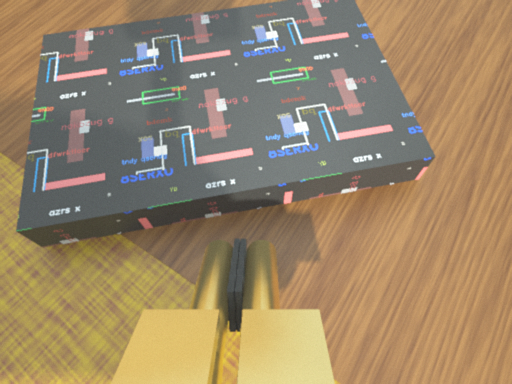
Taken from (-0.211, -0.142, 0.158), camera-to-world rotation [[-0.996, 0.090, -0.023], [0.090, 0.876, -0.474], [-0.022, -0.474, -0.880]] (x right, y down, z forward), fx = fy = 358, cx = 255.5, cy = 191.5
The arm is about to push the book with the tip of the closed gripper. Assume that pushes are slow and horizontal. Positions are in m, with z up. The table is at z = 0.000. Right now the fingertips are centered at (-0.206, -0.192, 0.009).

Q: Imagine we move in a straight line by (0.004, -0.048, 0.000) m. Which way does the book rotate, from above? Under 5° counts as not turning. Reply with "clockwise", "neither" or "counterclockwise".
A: neither

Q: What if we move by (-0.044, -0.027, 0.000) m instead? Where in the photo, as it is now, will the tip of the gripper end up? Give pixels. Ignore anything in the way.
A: (329, 192)

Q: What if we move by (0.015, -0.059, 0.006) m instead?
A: (202, 140)

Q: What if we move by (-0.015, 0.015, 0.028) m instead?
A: (282, 268)

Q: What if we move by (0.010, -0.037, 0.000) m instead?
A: (214, 183)

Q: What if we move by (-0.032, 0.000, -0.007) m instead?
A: (312, 254)
